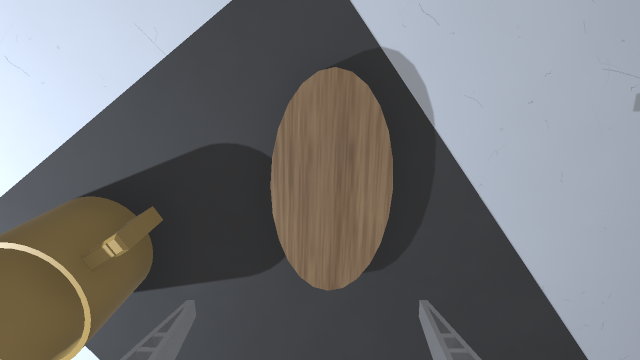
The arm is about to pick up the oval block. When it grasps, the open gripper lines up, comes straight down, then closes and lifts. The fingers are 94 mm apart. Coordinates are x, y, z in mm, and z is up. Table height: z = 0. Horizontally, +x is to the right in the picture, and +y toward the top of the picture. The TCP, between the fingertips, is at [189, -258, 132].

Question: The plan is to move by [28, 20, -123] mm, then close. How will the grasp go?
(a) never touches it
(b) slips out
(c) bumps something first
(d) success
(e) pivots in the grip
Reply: c

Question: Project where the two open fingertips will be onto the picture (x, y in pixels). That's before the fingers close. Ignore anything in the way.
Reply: [288, 183] and [420, 182]
